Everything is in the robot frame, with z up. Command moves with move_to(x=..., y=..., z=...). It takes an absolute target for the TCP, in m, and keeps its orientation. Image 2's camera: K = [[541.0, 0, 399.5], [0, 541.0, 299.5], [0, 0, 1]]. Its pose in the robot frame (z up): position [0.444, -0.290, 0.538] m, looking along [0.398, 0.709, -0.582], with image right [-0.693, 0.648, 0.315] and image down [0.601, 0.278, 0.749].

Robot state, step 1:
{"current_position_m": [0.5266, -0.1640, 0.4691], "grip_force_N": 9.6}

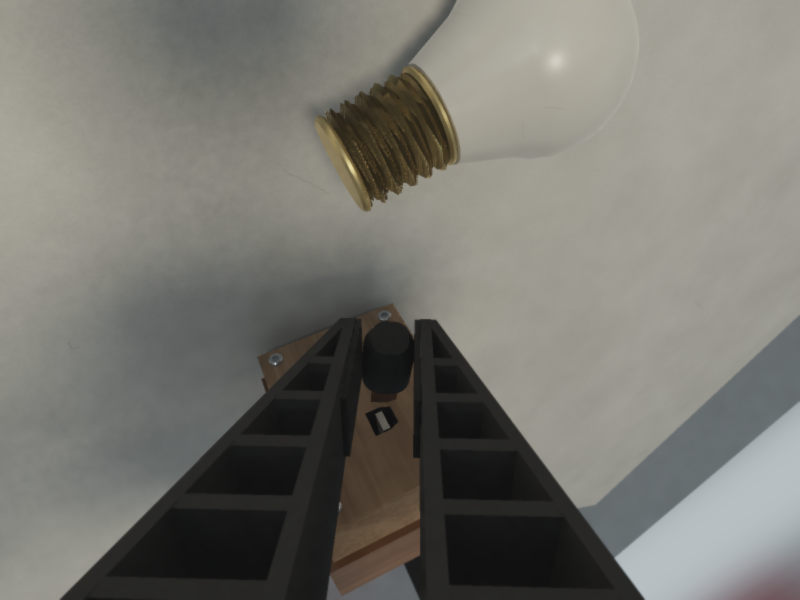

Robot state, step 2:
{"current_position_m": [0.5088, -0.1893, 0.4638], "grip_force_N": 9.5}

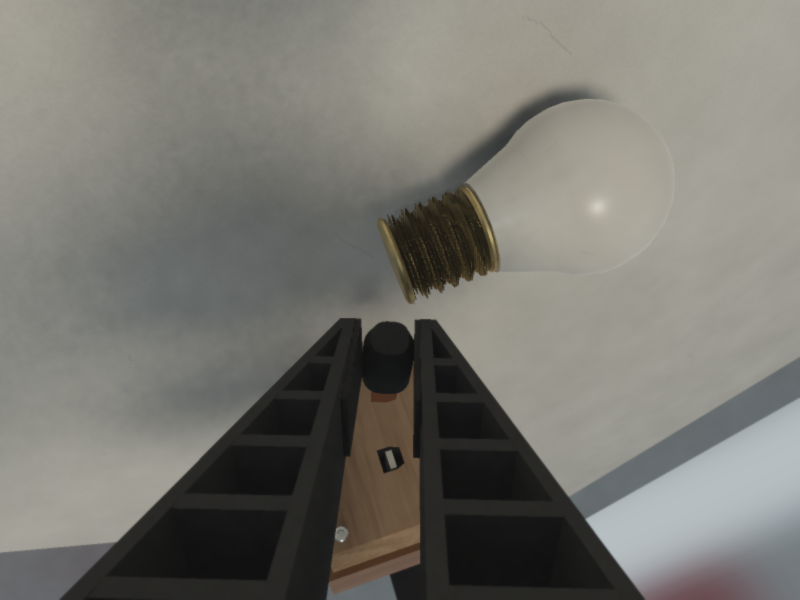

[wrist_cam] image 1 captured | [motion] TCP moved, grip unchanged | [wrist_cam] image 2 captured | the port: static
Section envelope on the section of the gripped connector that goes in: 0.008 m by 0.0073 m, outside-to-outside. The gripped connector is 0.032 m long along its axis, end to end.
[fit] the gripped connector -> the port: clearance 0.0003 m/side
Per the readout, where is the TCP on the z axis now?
0.4638

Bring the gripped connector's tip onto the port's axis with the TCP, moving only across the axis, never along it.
move_to(x=0.5081, y=-0.1886, z=0.4684)

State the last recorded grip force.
9.5 N
